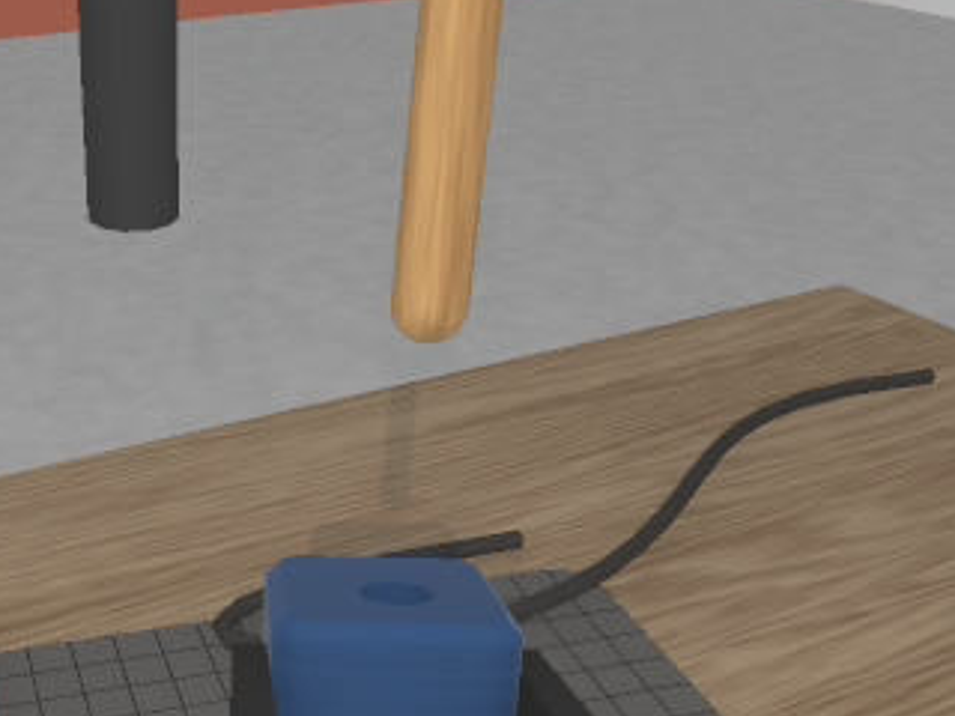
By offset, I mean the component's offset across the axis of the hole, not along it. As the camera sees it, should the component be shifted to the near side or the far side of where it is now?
the near side

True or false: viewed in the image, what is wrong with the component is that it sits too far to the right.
True

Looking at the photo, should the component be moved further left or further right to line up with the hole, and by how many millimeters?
Further left, 1 mm

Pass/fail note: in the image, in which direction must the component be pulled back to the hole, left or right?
Left

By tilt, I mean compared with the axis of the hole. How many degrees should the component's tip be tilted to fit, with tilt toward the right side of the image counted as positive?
2°

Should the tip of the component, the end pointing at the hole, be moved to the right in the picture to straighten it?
Yes

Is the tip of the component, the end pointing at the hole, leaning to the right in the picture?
No

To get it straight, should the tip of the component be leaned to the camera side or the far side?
Lean it 3° to the far side.

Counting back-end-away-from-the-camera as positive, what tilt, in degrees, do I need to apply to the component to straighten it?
-3 degrees
